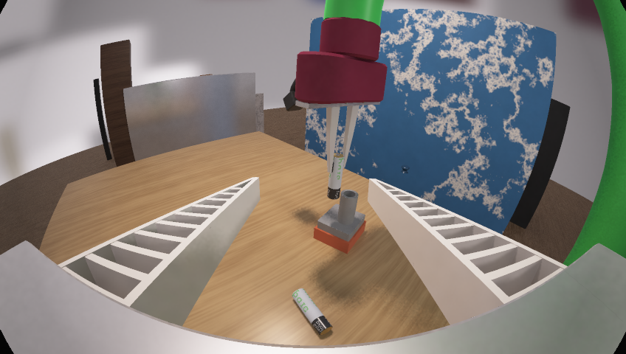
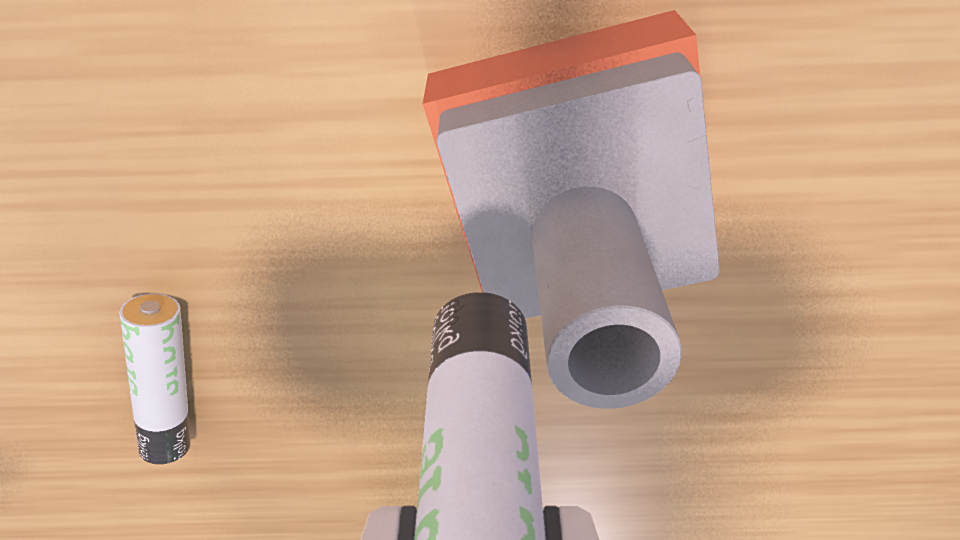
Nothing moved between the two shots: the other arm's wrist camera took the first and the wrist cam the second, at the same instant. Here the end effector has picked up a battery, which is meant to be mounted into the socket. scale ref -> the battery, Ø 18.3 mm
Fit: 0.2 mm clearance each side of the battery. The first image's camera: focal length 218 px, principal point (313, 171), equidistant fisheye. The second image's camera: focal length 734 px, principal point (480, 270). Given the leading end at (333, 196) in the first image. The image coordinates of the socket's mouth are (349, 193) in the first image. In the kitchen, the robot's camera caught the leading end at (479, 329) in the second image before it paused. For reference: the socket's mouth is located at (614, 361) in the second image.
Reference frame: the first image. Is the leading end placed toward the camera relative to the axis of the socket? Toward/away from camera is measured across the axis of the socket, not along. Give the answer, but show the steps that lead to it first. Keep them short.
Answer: The first image: leading end at (333, 196), socket at (349, 193)
The second image: leading end at (479, 329), socket at (614, 361)
Let g be the gap along the axis, d the offset away from the first image's camera, and s the offset to the right in the first image
s ≈ -24.0 mm
In the first image it looks -7.4 mm out along the axis: 0.86 g + 0.51 d + 0.02 s = -7.4
In the second image it looks -23.8 mm across the axis (right is positive): 0.92 d + 0.38 s = -23.8
Solving: g = 1.4 mm, d = -16.0 mm
Final answer: Yes
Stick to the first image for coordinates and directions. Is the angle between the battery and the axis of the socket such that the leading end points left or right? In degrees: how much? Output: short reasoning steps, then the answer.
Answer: Leading end at (333, 196)
50 mm back along its center line: (336, 165)
If it were straight, that would be at (336, 165)
The difference has a component of 0.0 px left
At about 0.73 px/mm, that's 0.0 / 0.73 = 0.0 mm
Its rear end leans asin(0.0 / 50) = 0° that way
Final answer: 0 deg
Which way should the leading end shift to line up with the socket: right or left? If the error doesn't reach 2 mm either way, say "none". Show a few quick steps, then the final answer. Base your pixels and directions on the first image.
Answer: Leading end at (333, 196), socket at (349, 193)
Gap along the axis ≈ 1.3 mm
Pushed straight in, it lands at (333, 197)
Its miss has a component of 15.9 px left
Scale that way ≈ 0.66 px/mm
Offset = 15.9 / 0.66 = 24.1 mm
Final answer: Right
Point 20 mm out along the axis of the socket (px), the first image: (351, 182)
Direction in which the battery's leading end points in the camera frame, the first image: [-0.05, 0.90, 0.44]
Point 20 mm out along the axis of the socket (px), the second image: (631, 433)
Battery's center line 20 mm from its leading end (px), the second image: (479, 401)
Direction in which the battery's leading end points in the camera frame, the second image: [0.00, -0.55, 0.83]
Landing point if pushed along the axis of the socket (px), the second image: (479, 325)
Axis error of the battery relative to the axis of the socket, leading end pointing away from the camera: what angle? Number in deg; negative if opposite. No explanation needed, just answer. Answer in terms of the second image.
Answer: 0
